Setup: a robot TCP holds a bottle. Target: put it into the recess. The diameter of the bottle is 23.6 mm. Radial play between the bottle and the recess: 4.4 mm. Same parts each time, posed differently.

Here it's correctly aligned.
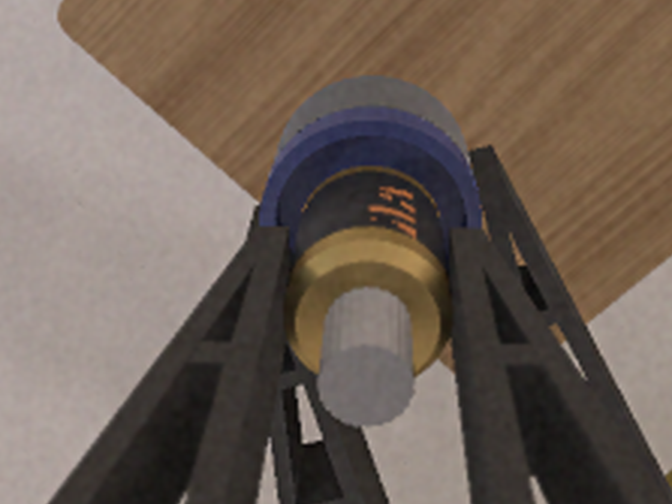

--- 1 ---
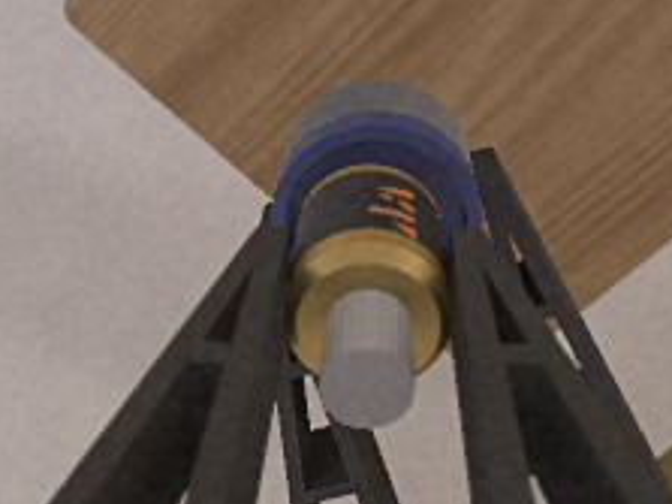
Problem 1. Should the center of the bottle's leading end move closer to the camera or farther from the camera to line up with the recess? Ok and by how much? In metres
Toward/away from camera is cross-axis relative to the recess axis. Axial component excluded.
0.0035 m farther
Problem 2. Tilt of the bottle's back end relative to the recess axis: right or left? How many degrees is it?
0°
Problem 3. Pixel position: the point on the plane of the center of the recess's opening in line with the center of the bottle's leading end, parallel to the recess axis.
(370,206)
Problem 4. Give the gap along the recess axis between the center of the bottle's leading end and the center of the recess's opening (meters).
0.0058

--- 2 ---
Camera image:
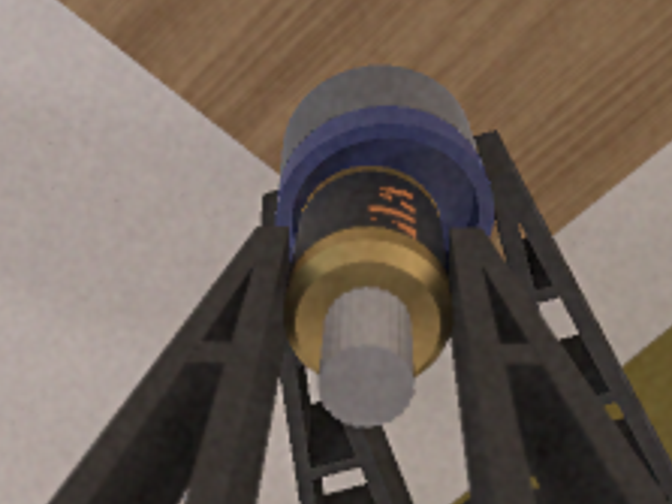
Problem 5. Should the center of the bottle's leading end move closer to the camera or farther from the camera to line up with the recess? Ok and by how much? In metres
0.0012 m farther
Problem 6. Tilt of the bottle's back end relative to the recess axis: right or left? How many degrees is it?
3° left
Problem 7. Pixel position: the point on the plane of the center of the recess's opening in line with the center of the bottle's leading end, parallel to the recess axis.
(370,216)
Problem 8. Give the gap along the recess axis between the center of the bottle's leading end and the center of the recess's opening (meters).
0.0025

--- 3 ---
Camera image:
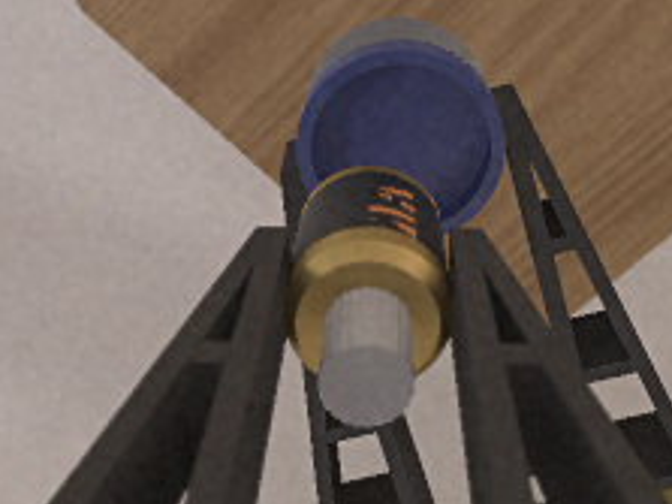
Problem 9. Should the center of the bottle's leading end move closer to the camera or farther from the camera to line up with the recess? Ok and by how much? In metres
0.0086 m closer
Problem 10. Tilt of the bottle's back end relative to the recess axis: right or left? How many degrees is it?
0°
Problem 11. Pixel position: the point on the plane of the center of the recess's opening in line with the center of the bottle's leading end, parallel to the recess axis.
(371,194)
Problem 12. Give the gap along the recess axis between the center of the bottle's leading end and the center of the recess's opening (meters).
0.0112

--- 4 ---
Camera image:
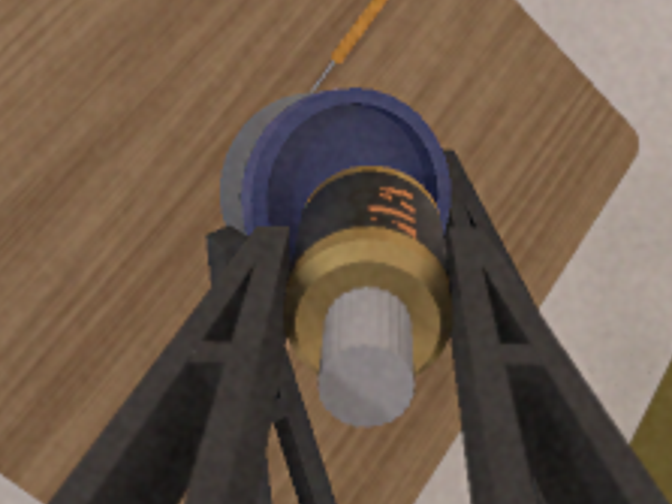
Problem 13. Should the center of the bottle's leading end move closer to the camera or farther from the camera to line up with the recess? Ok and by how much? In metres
0.0016 m closer
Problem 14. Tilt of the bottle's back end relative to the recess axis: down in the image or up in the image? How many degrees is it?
27° down
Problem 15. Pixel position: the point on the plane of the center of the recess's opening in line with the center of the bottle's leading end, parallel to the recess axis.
(358,221)
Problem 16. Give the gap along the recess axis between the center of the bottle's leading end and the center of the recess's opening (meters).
0.0053

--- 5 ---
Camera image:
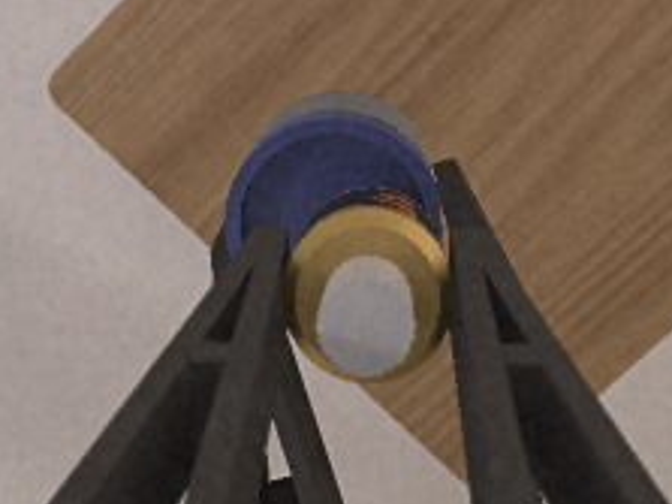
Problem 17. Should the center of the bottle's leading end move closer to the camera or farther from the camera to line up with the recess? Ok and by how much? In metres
0.0033 m closer
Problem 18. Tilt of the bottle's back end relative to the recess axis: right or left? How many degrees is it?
1° left
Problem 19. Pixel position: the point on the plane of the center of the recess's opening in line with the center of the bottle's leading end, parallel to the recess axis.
(371,247)
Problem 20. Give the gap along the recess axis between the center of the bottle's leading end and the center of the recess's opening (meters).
0.0036
